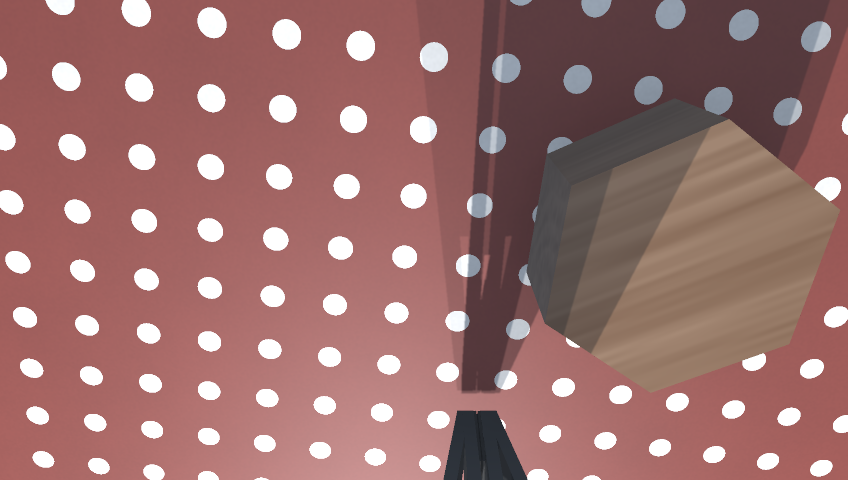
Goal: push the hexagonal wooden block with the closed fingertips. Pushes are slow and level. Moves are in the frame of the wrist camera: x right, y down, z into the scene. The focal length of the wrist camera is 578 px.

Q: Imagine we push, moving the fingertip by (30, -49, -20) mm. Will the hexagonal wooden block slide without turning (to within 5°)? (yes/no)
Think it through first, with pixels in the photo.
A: The push goes from (476, 422) to (641, 200).
In the photo, it goes mostly up.
The center of mass is at (662, 245). Projected to the push's height, it's at (652, 235).
The push's line passes left of the center of mass.
Pushing up, left of the center of mass, turns it clockwise.
Answer: no
